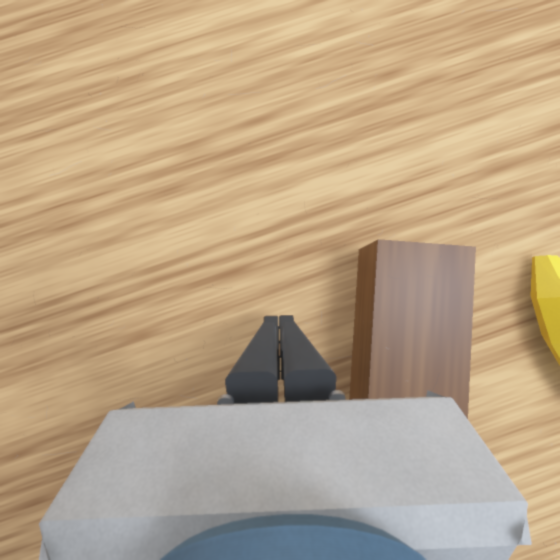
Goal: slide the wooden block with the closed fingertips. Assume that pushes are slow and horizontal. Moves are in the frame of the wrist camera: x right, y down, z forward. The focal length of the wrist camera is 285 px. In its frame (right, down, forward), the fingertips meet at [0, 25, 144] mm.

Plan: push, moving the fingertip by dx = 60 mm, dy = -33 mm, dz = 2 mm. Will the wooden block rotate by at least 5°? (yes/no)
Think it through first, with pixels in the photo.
The push goes from [279, 329] to [396, 263].
In the photo, it goes mostly right.
The center of mass is at [406, 336].
The push's line passes above the center of mass.
Pushing right, above the center of mass, turns it clockwise.
Answer: yes

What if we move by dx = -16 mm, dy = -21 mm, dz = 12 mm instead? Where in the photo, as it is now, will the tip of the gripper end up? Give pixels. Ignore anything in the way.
[248, 287]
